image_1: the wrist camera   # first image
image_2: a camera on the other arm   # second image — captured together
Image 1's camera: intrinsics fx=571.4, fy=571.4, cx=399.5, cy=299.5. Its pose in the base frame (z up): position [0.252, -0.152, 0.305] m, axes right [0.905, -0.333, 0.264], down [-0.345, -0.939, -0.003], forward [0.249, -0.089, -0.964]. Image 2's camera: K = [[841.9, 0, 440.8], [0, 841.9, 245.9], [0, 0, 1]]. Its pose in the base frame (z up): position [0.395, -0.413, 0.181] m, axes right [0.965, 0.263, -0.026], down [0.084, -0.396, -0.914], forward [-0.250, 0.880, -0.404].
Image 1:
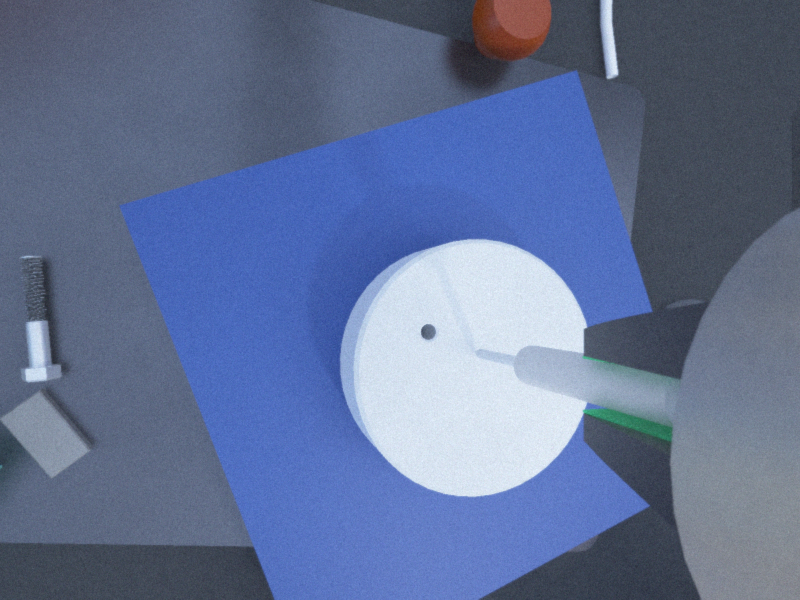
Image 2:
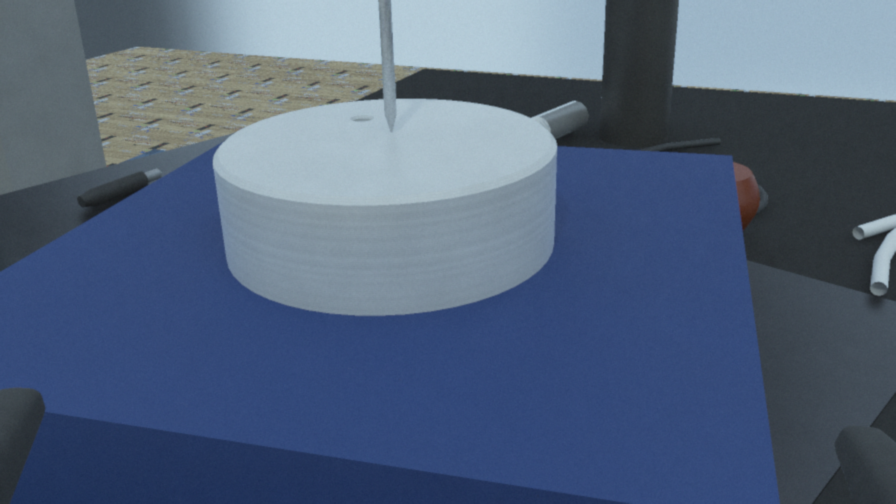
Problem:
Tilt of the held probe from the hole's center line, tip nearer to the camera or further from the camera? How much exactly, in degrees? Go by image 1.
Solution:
0°
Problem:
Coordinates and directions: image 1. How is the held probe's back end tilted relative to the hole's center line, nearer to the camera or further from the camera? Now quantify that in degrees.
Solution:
0°
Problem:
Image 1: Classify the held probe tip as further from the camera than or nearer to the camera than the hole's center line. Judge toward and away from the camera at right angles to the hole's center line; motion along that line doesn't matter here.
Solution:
further
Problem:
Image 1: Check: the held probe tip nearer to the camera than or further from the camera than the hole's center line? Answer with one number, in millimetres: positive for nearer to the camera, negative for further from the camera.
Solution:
-18.3
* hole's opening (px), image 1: x=429, y=332
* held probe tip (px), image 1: x=475, y=352
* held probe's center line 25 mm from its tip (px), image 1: x=506, y=359
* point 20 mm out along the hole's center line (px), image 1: x=448, y=335
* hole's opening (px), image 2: x=362, y=118
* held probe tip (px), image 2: x=391, y=132
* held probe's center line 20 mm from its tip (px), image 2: x=387, y=60
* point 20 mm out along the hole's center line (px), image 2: x=357, y=50
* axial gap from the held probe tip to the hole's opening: 0.1 mm
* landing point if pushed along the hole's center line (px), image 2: x=391, y=132
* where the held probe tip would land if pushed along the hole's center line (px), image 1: x=474, y=352
